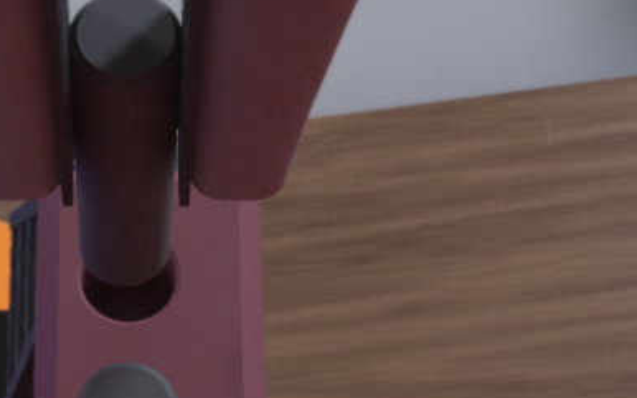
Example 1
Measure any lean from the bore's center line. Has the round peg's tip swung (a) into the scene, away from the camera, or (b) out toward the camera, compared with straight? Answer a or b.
b
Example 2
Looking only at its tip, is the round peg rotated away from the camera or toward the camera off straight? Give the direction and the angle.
Toward the camera, 2°
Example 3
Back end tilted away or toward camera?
away
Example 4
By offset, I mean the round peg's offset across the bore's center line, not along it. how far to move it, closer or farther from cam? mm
farther, 1.3 mm
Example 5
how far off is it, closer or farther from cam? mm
closer, 1.3 mm
